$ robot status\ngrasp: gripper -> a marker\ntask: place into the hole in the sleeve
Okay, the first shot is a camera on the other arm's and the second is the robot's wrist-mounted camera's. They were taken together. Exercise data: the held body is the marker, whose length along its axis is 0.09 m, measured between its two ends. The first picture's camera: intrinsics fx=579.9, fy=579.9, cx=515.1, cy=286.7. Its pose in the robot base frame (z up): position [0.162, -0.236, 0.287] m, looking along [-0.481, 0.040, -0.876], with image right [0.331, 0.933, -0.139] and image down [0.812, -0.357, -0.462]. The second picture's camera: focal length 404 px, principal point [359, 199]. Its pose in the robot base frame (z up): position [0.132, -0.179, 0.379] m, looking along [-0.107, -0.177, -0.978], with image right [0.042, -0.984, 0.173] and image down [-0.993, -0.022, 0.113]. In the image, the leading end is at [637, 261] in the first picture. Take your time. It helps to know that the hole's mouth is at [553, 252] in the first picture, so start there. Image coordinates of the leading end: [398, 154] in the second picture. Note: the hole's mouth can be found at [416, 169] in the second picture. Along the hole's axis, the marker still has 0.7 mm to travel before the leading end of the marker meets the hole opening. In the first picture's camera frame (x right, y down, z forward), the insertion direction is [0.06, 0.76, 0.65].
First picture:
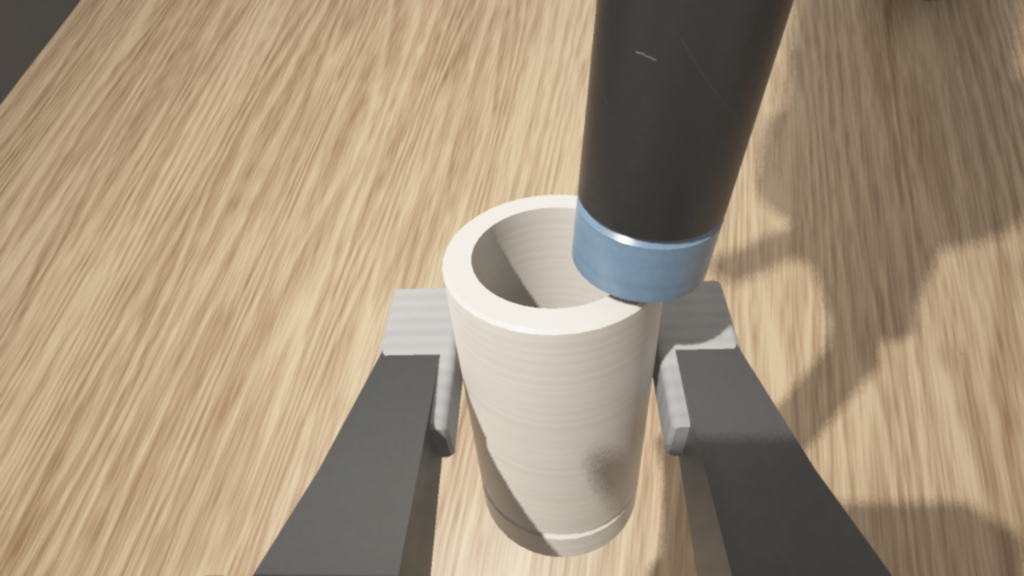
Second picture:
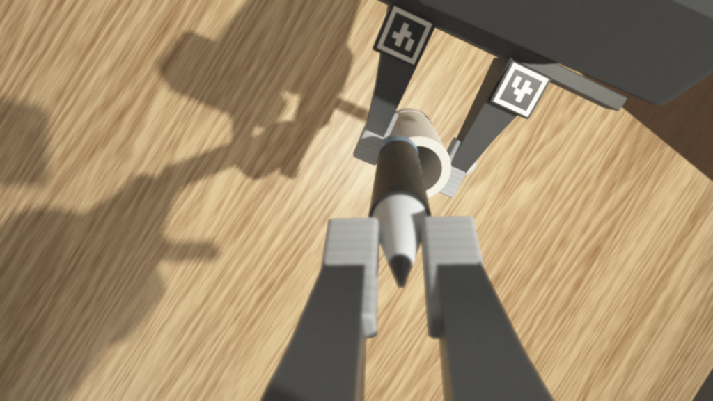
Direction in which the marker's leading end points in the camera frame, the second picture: [0.08, -0.35, 0.93]
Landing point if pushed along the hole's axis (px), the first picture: [637, 266]

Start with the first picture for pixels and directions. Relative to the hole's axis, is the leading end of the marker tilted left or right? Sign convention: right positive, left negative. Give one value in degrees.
-5

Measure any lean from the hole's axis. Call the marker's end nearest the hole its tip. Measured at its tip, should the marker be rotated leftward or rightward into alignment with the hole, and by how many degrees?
Rightward, 5°

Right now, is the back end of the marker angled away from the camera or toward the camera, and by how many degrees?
Toward the camera, 2 degrees

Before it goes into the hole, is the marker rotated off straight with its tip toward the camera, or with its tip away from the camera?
It's rotated with its tip away from the camera.
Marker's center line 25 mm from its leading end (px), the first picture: [684, 32]
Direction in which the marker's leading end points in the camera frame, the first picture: [-0.01, 0.73, 0.69]
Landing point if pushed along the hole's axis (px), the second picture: [398, 153]
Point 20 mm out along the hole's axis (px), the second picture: [422, 190]

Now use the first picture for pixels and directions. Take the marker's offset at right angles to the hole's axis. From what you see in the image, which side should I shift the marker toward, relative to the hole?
The left
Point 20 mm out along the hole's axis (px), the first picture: [548, 86]

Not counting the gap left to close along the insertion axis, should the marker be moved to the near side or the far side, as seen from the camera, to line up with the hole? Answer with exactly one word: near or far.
far

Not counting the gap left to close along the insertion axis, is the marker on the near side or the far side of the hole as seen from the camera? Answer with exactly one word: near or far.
near
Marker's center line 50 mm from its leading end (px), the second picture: [399, 201]
